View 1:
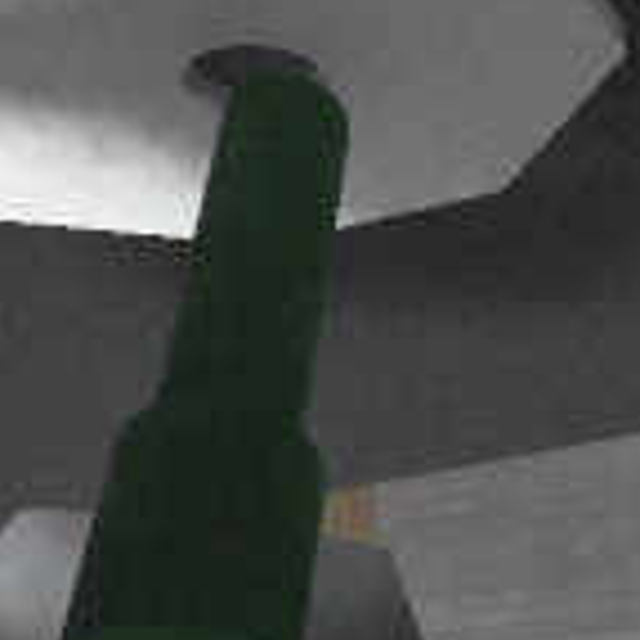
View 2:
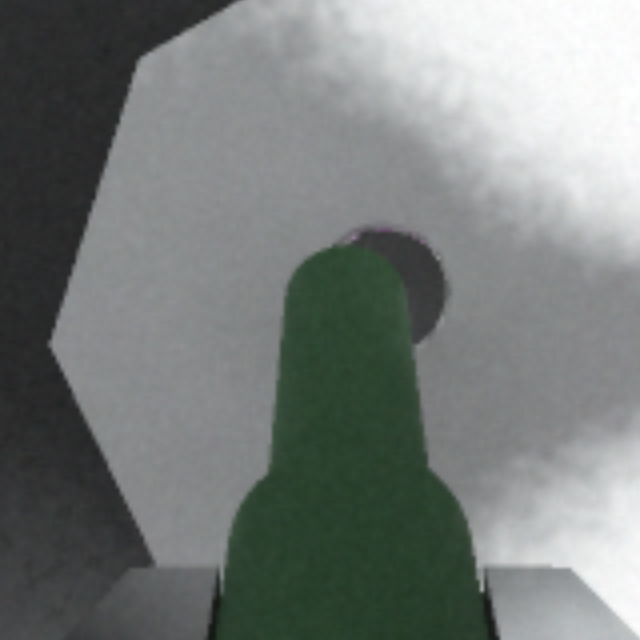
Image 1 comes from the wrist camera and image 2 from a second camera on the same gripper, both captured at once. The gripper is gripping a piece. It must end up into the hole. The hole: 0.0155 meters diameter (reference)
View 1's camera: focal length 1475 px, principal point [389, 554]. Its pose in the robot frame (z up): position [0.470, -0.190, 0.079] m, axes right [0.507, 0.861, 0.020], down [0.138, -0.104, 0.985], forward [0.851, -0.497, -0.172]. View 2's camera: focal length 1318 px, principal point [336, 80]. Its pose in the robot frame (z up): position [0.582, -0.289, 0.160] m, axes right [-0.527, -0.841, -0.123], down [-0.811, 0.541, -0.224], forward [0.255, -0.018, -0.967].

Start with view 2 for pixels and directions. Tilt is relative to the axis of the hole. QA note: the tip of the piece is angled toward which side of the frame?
Left
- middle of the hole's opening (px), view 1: [252, 83]
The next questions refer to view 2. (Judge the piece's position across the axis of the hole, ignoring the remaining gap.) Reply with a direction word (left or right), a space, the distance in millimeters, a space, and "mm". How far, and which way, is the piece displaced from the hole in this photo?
left 4.0 mm
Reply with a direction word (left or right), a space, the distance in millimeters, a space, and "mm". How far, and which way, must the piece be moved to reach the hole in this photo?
right 4.0 mm
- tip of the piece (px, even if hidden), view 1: [286, 124]
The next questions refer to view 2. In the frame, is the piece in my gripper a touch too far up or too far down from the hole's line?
down
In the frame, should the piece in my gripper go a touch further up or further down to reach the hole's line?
up
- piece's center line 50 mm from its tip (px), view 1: [221, 459]
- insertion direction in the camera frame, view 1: [-0.02, -0.98, 0.17]
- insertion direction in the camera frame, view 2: [0.12, 0.22, 0.97]
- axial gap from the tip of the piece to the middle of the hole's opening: 5.9 mm
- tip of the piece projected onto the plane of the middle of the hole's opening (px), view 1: [286, 75]
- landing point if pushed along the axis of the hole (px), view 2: [351, 303]
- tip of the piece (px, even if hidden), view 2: [345, 300]
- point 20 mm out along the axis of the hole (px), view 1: [253, 248]
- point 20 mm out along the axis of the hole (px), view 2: [366, 277]
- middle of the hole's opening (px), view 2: [382, 290]
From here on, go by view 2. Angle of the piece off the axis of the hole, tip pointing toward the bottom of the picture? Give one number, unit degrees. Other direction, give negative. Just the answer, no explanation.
-26.9
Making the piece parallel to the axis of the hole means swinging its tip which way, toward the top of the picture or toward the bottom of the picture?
down
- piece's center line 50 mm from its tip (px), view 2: [349, 544]
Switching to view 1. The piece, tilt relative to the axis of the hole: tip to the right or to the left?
right
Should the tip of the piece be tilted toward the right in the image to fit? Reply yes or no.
no
